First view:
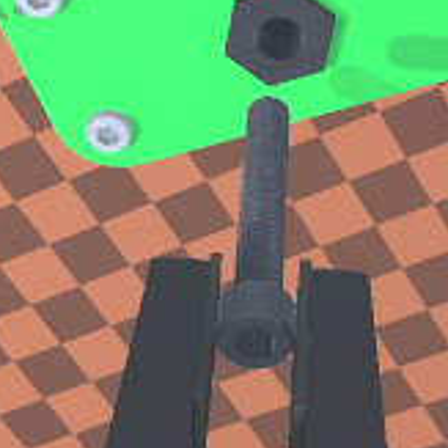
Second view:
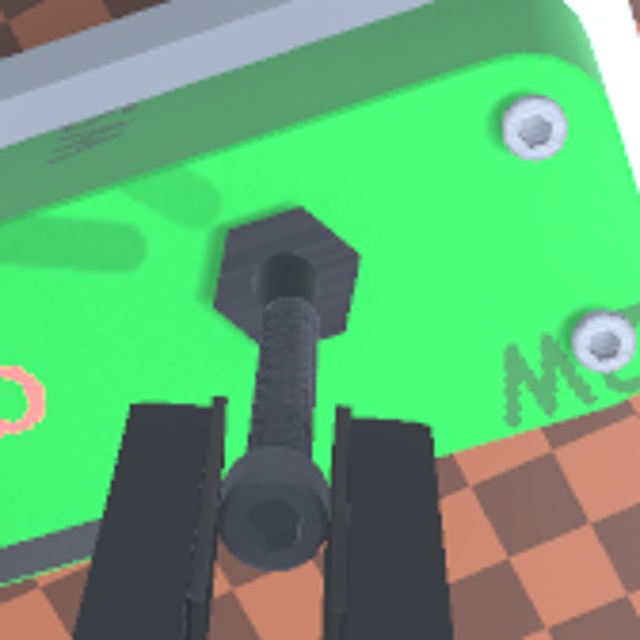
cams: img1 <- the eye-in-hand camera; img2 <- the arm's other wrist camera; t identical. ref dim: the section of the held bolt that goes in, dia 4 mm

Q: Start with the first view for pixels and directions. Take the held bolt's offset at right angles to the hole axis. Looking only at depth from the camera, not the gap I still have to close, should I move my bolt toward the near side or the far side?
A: Toward the near side.

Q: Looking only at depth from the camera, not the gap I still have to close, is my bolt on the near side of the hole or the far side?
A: It's on the far side.

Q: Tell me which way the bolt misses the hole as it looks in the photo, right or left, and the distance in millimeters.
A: Left, 0.6 millimeters

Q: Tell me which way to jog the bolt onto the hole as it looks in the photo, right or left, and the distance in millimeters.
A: Right, 0.6 millimeters

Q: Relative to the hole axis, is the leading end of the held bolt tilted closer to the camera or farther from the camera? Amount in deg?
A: 0.0°

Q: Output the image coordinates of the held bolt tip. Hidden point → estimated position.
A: [268, 112]

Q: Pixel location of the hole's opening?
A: [279, 38]

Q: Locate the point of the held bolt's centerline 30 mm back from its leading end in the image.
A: [255, 336]

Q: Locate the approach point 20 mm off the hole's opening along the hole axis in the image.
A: [272, 164]

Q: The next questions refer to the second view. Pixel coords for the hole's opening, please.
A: [286, 285]

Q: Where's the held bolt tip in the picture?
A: [291, 321]

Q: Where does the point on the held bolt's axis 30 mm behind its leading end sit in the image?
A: [273, 519]

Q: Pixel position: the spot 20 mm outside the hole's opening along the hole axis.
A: [275, 394]

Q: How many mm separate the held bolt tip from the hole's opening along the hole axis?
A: 10.5 mm

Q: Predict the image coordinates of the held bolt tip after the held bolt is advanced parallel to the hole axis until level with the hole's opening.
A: [296, 268]

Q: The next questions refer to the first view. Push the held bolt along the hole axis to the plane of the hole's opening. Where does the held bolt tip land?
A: [272, 50]
